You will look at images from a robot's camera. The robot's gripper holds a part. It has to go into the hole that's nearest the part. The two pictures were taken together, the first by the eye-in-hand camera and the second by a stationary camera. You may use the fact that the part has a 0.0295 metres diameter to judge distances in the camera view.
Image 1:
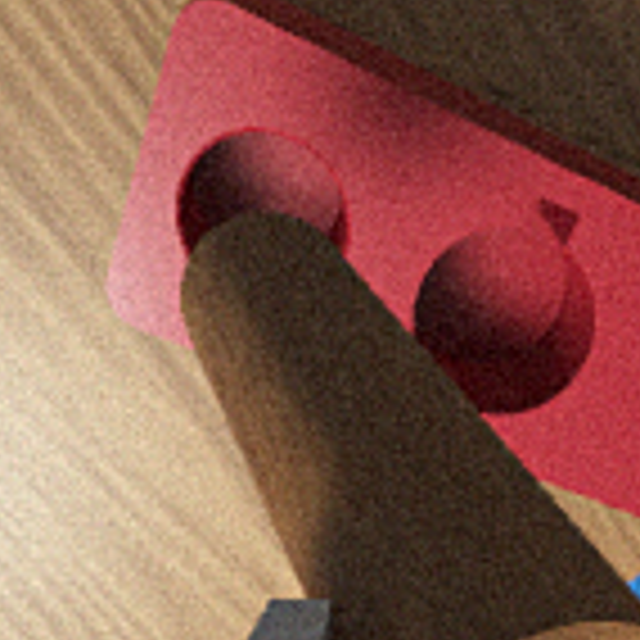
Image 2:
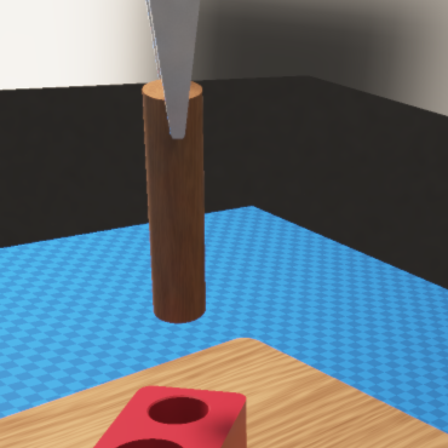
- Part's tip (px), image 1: (268, 302)
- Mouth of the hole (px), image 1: (264, 222)
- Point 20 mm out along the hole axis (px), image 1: (263, 247)
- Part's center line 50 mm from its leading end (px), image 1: (339, 413)
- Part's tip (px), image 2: (179, 309)
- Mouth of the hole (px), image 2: (178, 409)
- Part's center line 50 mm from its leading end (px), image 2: (177, 232)
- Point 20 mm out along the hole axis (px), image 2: (177, 378)
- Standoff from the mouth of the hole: 0.065 m
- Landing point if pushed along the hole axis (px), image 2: (182, 410)
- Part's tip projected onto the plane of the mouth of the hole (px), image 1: (272, 212)

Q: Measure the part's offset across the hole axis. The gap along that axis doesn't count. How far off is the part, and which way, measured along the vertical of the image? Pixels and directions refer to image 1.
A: 2 mm toward the top

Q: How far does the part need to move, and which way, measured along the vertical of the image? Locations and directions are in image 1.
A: 2 mm toward the bottom

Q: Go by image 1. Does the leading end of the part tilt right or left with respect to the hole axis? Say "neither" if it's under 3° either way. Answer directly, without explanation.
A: Left

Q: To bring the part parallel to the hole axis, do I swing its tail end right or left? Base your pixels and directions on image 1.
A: Left

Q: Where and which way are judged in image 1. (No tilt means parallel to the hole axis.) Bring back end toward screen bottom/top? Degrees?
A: Toward screen top, 2°

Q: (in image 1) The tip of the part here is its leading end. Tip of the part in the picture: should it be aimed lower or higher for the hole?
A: lower

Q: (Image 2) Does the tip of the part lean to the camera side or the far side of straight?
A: It leans to the far side, by 12°.

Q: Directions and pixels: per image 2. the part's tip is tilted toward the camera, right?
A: no

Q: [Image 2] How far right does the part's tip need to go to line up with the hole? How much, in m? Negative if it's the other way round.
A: -0.002
